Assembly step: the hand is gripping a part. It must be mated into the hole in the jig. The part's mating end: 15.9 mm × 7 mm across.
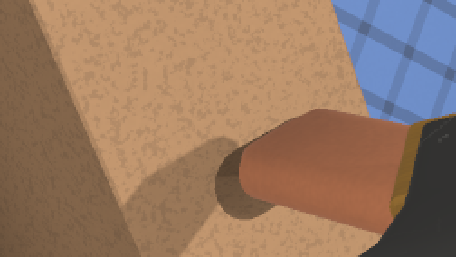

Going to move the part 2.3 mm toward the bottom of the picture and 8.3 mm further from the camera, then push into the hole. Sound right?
No. Tilt the part's back end 2° nearer to the camera, pivoting on its leading end. Then make that move, and push it straight in.
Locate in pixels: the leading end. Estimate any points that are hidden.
(272, 148)
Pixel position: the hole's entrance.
(274, 167)
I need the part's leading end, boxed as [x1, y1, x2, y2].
[241, 122, 302, 175]
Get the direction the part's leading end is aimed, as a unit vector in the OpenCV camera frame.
[-0.72, -0.15, 0.68]
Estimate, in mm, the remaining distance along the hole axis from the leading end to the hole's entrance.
10.9 mm
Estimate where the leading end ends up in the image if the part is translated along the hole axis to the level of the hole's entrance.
(226, 137)
